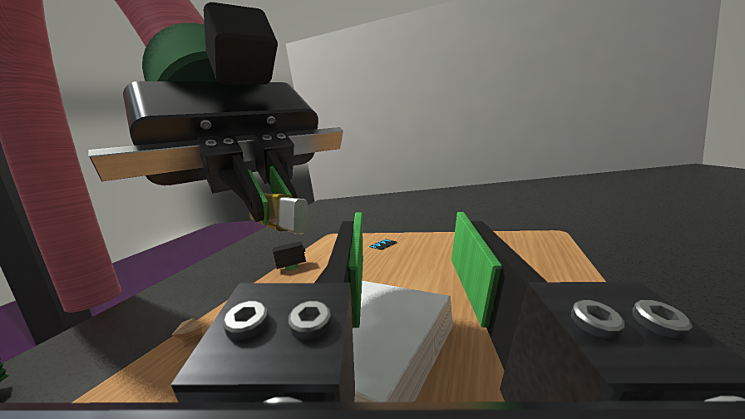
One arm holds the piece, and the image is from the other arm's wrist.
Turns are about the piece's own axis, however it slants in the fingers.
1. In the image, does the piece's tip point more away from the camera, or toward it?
toward

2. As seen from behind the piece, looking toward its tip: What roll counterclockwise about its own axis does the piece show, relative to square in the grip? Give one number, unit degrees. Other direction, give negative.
14
